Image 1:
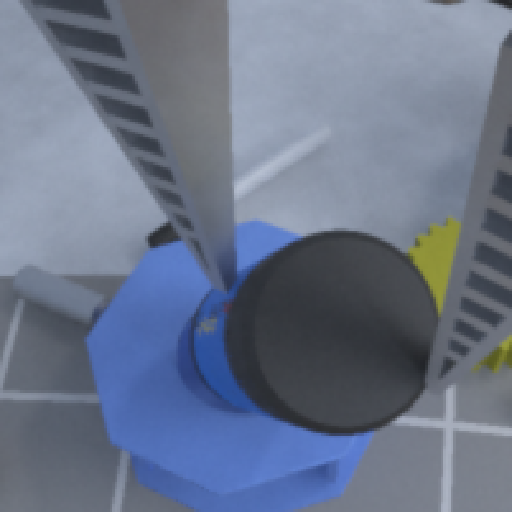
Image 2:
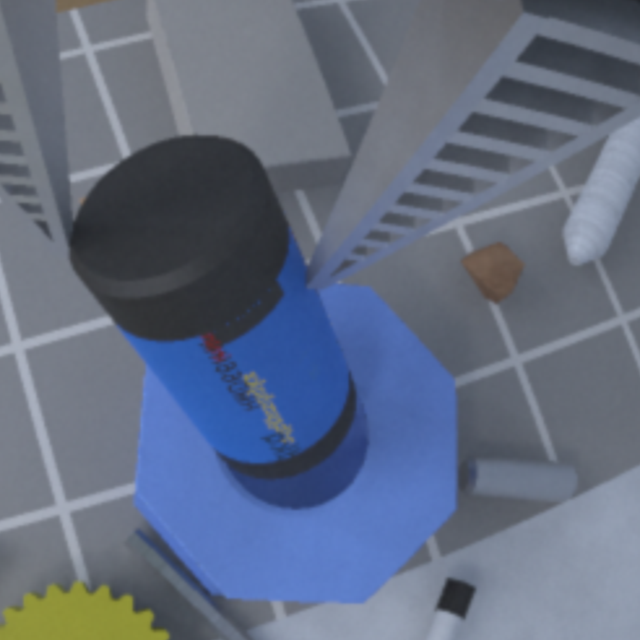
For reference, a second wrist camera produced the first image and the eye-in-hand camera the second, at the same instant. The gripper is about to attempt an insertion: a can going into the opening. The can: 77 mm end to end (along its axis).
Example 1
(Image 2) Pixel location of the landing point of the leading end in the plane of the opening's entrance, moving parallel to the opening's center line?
(272, 421)
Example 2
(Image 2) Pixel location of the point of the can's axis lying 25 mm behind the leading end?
(252, 358)
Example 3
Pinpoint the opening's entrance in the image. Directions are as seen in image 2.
(296, 431)
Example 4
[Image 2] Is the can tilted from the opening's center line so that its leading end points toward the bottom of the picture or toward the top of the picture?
down
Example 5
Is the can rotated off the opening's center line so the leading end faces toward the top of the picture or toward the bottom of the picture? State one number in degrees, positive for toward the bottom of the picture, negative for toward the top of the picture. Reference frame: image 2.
18.5
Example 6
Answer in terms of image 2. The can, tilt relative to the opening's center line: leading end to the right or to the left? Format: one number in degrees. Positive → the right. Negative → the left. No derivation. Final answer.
25.7
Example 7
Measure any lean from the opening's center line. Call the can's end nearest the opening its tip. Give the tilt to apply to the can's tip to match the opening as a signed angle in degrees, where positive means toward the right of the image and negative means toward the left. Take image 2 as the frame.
-25.7°
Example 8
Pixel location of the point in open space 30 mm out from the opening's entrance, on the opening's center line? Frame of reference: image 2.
(324, 406)
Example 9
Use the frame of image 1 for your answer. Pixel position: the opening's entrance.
(245, 348)
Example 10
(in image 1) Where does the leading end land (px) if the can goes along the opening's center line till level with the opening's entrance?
(261, 361)
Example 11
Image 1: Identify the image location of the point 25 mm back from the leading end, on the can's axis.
(279, 338)
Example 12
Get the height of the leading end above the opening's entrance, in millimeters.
13.0
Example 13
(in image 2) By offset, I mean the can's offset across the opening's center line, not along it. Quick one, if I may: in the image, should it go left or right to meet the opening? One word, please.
right
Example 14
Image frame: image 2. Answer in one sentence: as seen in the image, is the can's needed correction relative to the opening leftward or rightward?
Its needed correction is rightward.
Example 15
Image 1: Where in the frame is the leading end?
(258, 340)
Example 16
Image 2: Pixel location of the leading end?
(282, 411)
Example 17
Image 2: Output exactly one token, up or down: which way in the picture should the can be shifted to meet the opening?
down
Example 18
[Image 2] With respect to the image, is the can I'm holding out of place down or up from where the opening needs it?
up
